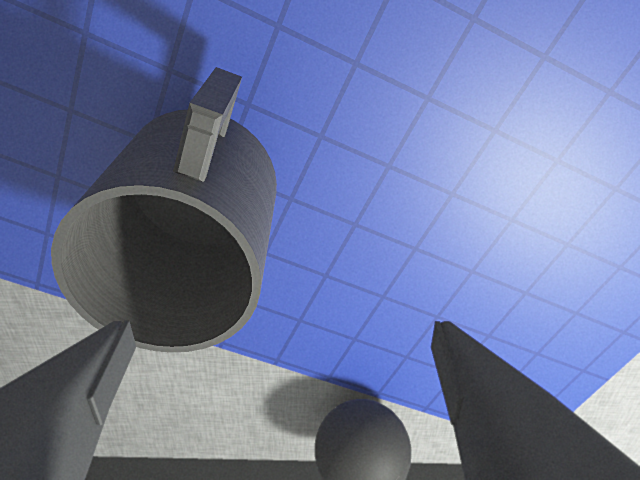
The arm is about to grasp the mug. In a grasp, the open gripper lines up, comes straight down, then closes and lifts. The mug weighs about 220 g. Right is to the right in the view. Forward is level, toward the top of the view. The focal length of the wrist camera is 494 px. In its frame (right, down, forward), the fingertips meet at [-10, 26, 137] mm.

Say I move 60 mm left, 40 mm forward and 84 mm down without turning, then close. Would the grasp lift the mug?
Yes.

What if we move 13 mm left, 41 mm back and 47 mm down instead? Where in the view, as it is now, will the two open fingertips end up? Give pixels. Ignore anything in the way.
[159, 328] and [366, 329]

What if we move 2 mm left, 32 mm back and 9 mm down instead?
[155, 386] and [407, 386]
